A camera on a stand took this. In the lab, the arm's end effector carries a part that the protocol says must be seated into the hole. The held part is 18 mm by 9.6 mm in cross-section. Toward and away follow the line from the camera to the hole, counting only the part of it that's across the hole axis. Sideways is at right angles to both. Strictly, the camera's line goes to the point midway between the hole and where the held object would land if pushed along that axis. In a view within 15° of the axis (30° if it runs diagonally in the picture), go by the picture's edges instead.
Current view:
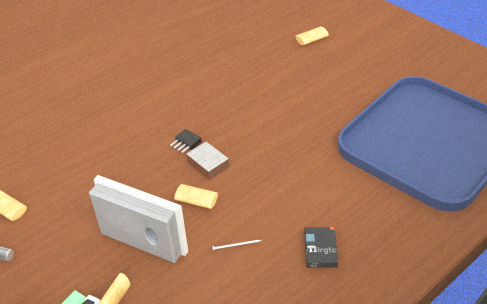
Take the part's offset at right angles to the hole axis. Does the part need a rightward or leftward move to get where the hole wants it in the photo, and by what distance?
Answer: Leftward, 3.4 mm
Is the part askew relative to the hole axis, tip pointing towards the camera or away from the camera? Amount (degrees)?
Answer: towards, 1 degree
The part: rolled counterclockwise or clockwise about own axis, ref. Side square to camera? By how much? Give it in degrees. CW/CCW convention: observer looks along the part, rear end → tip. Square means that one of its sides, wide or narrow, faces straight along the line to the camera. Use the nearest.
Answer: counterclockwise, 27 degrees
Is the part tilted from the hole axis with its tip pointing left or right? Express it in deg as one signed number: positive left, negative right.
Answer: 2
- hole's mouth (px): (151, 236)
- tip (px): (124, 279)
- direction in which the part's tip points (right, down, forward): [0.42, -0.66, 0.62]
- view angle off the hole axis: 62 degrees
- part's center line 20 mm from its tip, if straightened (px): (109, 300)
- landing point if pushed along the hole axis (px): (154, 239)
